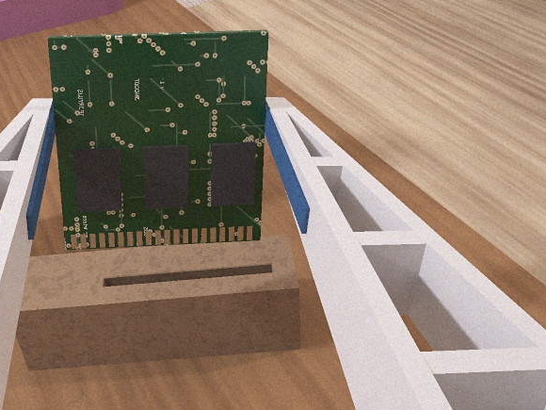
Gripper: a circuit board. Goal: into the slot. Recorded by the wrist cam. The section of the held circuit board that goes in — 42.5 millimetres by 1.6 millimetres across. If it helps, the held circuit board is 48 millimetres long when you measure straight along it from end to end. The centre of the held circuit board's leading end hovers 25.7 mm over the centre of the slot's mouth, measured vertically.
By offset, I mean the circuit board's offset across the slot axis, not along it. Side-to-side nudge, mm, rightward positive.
4 mm

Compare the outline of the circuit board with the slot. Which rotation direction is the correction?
Clockwise

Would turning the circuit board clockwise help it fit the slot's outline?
Yes.

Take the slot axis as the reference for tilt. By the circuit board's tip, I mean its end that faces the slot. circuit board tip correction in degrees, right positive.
7

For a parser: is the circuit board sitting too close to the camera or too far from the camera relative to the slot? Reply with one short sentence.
It is too close to the camera.

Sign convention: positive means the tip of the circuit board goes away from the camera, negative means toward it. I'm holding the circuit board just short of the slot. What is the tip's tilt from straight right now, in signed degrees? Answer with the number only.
-10

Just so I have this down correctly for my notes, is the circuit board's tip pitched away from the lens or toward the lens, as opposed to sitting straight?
Toward

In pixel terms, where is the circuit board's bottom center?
(163, 243)

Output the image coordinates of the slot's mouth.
(187, 274)

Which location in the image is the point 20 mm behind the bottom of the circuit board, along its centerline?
(161, 162)

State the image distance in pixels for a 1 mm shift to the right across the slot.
3.9

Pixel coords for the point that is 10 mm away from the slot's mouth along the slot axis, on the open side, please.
(183, 246)

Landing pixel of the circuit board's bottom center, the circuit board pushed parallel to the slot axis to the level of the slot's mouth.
(176, 321)

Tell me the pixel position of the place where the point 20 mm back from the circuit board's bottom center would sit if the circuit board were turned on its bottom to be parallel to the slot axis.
(151, 172)

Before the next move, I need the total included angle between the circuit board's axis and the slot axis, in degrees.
12
